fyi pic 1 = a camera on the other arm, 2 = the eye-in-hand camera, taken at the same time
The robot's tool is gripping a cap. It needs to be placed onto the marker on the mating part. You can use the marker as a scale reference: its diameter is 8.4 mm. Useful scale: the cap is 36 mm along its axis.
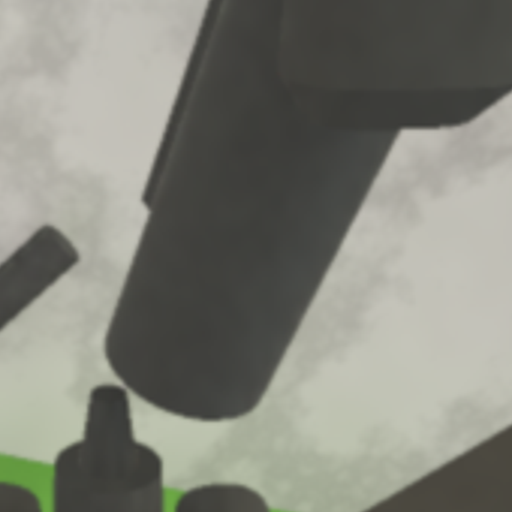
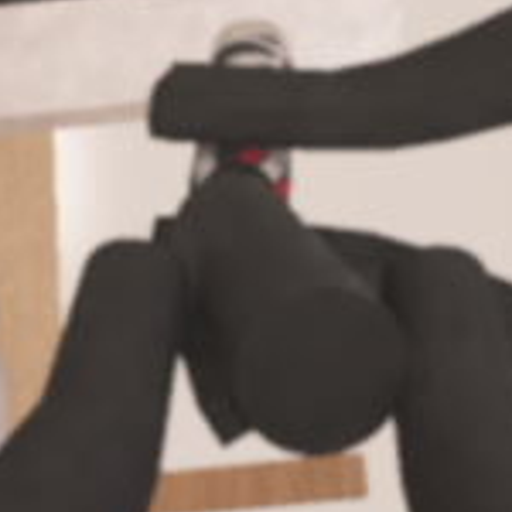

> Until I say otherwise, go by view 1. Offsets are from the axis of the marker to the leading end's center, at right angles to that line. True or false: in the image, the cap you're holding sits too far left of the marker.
False
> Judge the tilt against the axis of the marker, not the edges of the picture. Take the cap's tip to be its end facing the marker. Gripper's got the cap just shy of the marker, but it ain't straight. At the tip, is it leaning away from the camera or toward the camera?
Away
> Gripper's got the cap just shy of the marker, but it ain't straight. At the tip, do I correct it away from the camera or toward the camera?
Toward
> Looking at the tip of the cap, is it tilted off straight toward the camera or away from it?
Away
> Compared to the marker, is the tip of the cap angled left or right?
Left.
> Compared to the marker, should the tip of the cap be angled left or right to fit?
Right.
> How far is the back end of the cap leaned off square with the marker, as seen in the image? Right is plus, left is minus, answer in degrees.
16°
